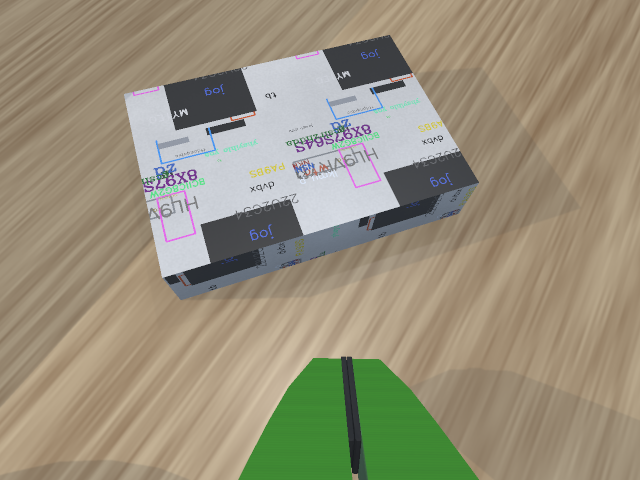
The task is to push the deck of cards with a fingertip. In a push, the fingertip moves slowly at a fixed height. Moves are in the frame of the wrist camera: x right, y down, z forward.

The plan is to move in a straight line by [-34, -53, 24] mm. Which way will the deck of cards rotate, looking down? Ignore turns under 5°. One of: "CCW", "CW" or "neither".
CW

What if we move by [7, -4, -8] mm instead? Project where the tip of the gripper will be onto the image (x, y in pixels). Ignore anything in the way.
[378, 366]

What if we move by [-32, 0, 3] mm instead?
[223, 368]
